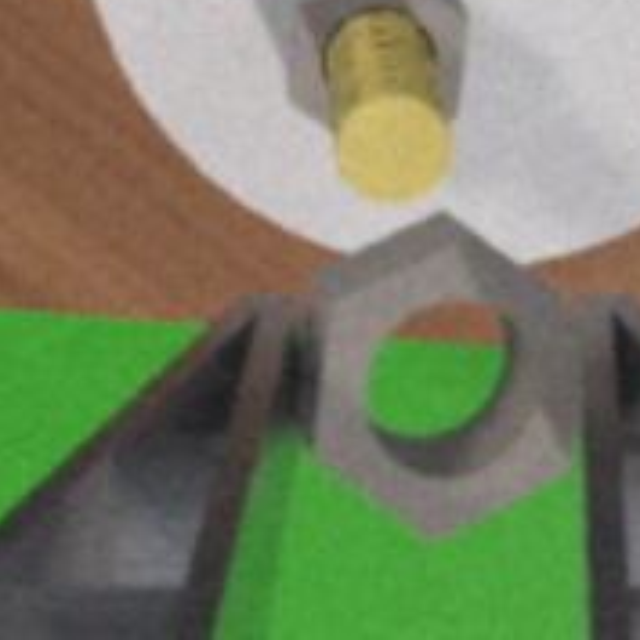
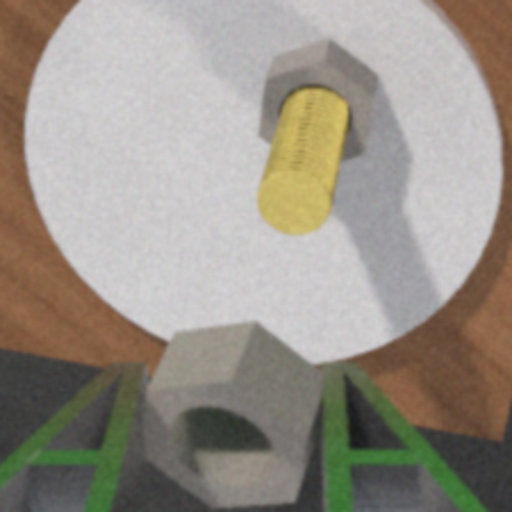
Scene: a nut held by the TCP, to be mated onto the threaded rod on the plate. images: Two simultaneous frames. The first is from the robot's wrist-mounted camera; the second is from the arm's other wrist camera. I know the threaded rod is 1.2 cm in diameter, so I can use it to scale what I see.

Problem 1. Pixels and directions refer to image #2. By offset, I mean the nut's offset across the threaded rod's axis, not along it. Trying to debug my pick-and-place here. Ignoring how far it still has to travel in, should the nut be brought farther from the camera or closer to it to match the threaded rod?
Farther

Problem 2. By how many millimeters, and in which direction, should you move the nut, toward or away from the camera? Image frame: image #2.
0.8 mm away from the camera

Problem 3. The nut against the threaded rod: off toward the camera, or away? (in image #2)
toward the camera

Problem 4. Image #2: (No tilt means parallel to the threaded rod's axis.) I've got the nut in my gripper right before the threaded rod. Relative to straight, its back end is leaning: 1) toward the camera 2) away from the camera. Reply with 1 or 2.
2

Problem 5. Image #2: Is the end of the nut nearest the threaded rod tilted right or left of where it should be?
right
